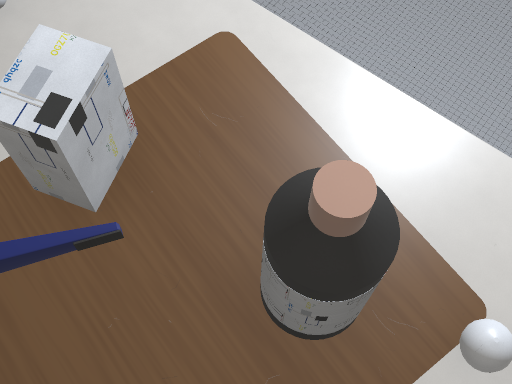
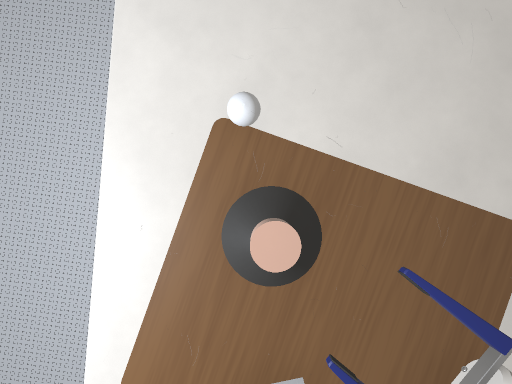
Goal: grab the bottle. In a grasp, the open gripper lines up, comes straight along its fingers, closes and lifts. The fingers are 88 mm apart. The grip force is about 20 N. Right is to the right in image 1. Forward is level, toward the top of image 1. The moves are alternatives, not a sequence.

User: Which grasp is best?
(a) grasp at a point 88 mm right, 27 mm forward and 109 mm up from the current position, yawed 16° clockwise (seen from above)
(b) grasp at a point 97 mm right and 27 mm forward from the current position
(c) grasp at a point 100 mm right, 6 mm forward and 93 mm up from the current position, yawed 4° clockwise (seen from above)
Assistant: (b)

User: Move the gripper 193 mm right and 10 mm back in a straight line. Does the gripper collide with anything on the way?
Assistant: Yes

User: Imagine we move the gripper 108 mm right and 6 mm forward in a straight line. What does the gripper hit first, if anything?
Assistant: The bottle

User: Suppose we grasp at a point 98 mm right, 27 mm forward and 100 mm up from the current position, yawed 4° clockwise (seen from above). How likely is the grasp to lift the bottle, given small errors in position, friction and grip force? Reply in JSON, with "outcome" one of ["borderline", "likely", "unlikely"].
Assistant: {"outcome": "borderline"}

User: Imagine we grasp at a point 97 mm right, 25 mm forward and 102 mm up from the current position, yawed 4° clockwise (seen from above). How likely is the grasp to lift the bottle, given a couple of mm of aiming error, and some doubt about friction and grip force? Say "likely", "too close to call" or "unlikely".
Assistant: unlikely

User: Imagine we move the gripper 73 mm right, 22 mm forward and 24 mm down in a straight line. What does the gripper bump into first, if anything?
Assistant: Nothing

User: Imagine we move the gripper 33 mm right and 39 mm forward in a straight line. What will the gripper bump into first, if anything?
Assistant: Nothing
